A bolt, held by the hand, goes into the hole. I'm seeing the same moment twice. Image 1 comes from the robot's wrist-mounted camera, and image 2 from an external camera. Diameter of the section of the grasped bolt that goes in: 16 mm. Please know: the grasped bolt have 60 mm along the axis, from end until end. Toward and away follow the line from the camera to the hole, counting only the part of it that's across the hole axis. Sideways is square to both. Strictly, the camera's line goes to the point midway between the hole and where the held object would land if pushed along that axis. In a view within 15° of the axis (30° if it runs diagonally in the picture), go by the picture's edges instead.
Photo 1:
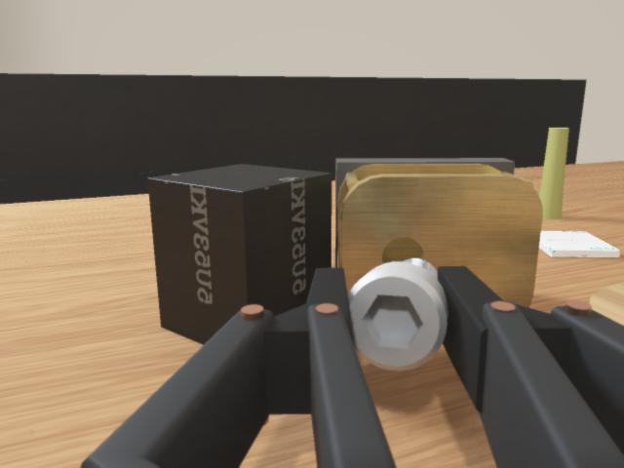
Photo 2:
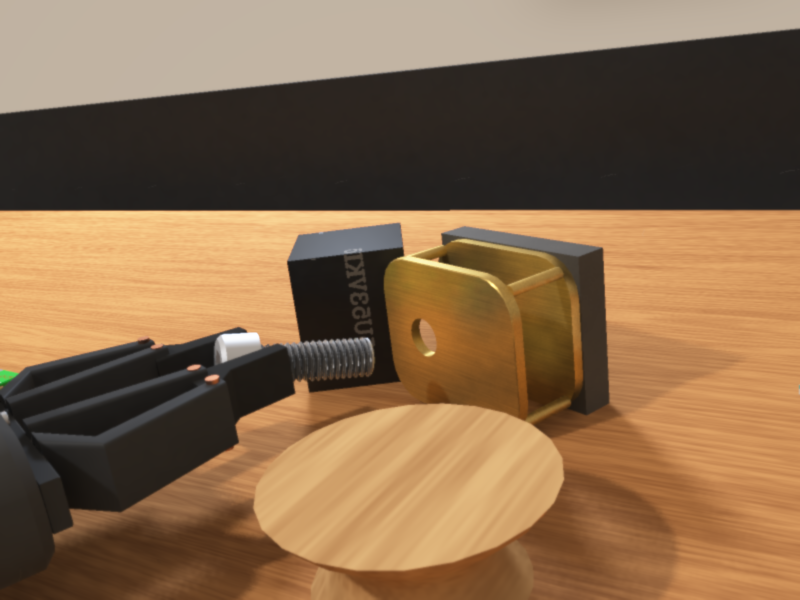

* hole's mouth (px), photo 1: [402, 257]
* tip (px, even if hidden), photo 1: [415, 279]
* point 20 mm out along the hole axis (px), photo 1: [411, 274]
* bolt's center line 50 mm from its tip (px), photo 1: [397, 312]
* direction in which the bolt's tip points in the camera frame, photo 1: [0.29, -0.07, 0.95]
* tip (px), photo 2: [368, 356]
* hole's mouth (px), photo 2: [423, 337]
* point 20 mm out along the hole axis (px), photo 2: [385, 352]
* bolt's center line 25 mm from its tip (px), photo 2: [307, 361]
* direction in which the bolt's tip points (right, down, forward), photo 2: [0.93, -0.05, 0.36]
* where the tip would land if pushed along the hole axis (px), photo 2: [423, 335]
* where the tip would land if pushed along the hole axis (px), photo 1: [402, 255]
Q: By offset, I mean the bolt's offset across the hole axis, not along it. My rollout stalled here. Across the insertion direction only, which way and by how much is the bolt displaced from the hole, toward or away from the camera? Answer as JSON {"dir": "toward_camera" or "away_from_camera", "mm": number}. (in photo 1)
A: {"dir": "toward_camera", "mm": 1}
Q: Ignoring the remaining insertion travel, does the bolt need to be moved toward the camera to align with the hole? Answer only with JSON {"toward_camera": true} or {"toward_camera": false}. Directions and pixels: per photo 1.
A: {"toward_camera": false}
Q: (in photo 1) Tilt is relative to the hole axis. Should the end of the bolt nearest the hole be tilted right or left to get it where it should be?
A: left
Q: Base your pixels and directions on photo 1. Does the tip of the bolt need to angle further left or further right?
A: Further left
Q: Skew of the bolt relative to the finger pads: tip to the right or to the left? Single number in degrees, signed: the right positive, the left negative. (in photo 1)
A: 16
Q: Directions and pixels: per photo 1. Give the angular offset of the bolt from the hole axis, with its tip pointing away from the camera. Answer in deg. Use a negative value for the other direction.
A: 17
